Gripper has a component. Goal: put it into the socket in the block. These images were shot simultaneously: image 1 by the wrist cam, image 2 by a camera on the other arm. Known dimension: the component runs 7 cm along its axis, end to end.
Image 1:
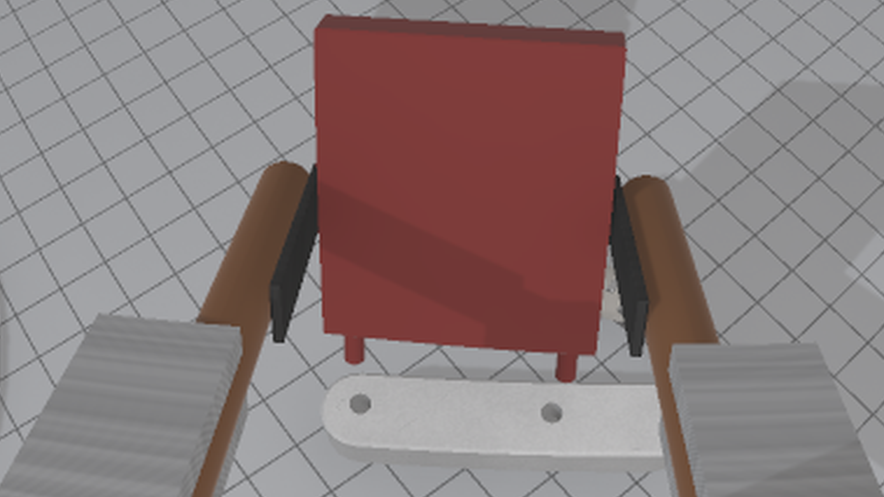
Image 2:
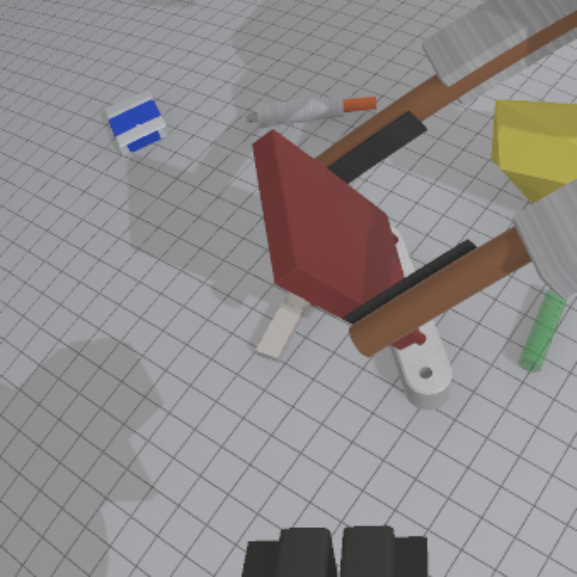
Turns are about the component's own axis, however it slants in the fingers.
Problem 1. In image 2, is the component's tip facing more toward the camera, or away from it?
Away
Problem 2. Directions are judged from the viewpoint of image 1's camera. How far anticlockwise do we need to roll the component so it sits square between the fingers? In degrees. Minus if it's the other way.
4
